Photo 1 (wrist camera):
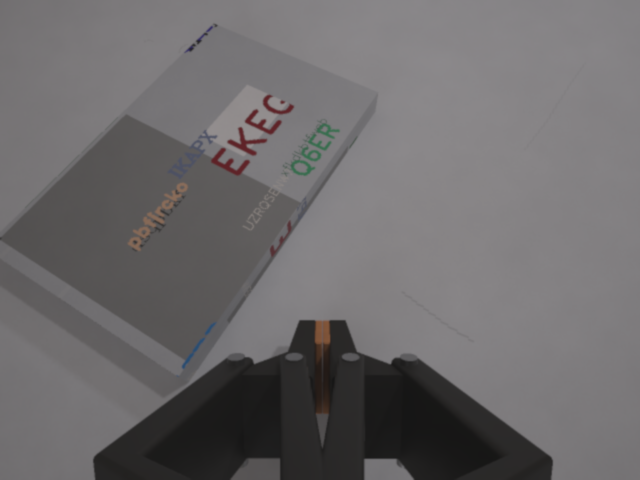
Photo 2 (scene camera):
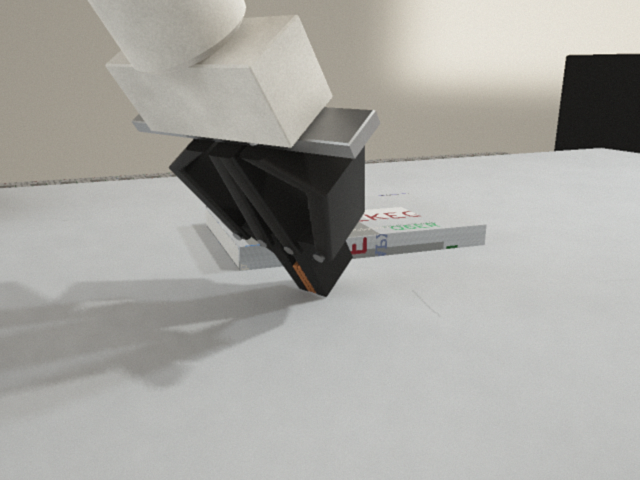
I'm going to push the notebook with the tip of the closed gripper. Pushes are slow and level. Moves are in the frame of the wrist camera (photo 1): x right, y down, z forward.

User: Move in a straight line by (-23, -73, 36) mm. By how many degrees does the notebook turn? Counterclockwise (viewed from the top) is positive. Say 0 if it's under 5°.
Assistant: 21
